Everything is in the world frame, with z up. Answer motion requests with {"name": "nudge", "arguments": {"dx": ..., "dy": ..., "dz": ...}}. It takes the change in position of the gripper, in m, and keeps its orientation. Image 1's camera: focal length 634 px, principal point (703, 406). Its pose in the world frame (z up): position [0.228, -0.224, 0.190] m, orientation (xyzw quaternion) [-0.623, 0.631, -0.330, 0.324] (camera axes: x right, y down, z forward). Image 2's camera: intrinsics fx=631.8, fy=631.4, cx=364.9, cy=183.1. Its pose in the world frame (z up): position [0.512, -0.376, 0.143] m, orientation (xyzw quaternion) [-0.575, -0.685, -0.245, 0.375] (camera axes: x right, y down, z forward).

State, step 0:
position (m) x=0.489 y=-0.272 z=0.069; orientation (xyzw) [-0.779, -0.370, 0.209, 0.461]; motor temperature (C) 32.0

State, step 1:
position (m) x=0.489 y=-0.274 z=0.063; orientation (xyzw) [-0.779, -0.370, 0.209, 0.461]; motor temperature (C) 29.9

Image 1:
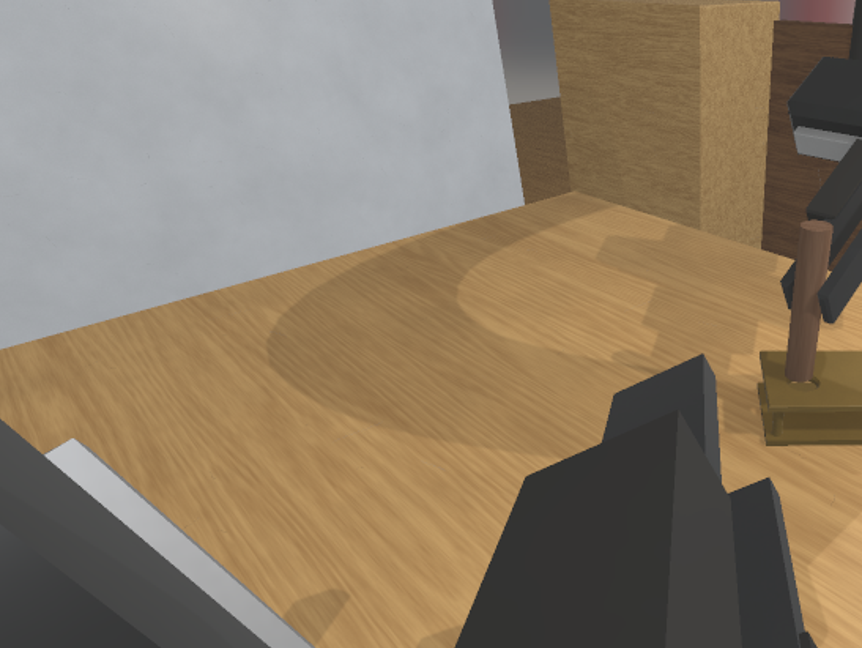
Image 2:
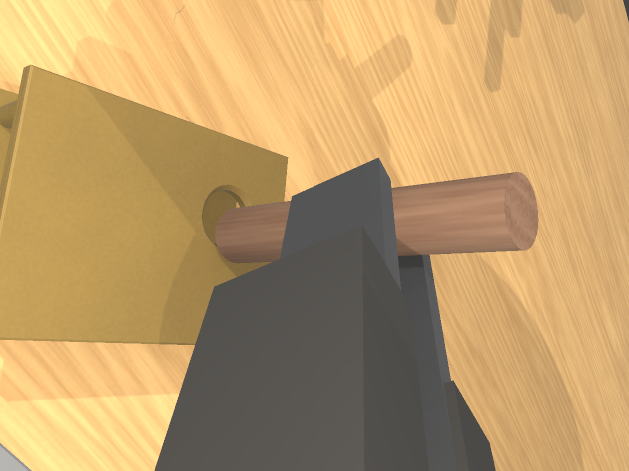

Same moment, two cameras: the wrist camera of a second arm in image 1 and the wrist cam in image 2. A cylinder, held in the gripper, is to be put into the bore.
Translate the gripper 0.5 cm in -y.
{"name": "nudge", "arguments": {"dx": 0.000, "dy": -0.005, "dz": 0.000}}

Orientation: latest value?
[-0.779, -0.370, 0.209, 0.461]
